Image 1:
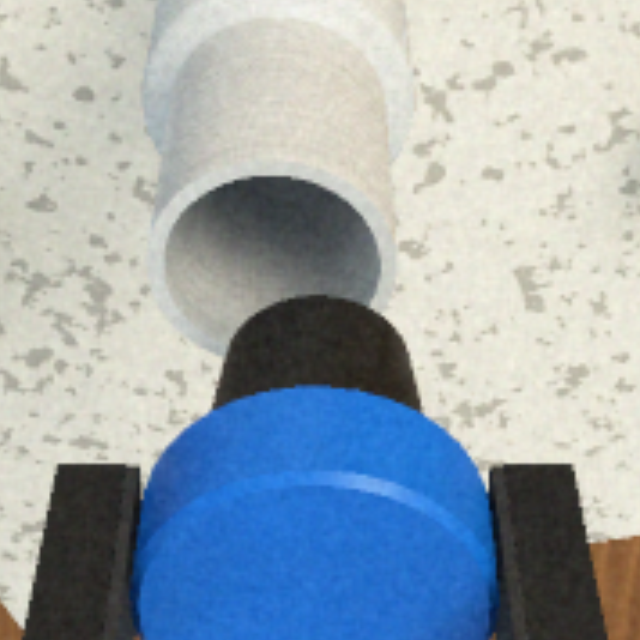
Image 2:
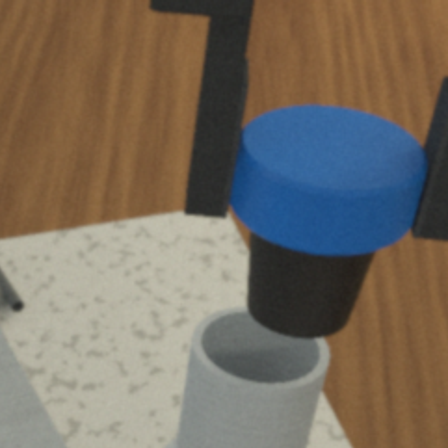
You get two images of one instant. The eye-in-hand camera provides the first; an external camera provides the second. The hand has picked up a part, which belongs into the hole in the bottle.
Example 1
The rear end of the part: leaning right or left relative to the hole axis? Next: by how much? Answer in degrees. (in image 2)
1° left
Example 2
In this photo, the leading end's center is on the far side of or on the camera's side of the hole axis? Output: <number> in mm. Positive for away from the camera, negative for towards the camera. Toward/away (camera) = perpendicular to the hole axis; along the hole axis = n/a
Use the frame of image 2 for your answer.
-3.9
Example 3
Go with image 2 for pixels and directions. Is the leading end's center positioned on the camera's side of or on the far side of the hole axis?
camera's side
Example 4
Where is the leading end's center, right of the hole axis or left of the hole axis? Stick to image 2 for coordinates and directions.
right
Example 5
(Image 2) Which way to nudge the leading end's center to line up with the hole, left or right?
left
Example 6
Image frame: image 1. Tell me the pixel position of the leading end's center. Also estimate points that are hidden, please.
(317, 371)
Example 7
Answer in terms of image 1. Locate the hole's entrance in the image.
(271, 268)
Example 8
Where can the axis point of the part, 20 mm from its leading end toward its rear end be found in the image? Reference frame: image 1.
(316, 486)
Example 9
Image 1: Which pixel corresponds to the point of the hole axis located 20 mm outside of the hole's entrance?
(267, 368)
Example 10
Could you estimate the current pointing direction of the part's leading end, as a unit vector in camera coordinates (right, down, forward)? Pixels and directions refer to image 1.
[0.01, -0.58, 0.82]
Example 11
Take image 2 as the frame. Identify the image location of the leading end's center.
(297, 308)
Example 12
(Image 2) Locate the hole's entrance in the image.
(260, 346)
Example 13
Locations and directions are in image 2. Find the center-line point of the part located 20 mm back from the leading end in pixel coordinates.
(315, 228)
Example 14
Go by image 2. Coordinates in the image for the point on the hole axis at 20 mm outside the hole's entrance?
(275, 272)
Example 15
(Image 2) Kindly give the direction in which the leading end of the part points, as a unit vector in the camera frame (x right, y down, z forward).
[-0.02, 0.75, 0.67]
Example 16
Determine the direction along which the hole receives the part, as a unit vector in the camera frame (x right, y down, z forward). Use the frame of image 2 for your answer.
[-0.03, 0.74, 0.67]
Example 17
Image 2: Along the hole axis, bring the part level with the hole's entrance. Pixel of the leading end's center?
(285, 361)
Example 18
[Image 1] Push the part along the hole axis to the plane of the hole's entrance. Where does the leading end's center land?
(317, 298)
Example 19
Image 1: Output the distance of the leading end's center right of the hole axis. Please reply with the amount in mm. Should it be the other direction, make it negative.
5.8
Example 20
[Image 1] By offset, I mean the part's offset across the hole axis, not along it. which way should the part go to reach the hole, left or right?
left
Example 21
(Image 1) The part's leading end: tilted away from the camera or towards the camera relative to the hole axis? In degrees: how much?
0°
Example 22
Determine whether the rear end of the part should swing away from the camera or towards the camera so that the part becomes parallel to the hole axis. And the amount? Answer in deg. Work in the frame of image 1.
0°
